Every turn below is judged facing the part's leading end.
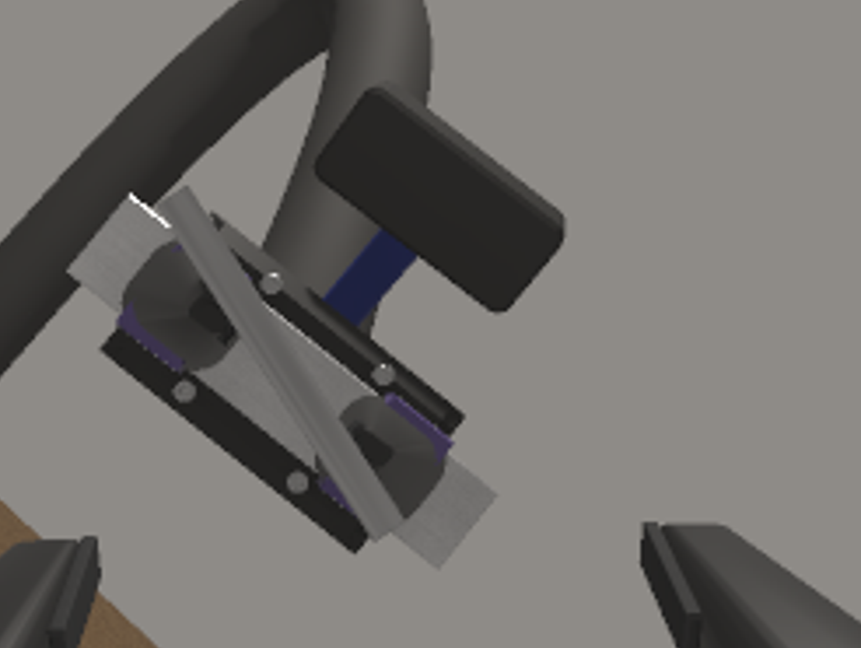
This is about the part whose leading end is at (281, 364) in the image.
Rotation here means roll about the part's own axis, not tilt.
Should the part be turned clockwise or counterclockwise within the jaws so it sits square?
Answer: Counterclockwise
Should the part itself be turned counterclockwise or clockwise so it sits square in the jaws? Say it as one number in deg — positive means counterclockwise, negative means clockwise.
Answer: 18
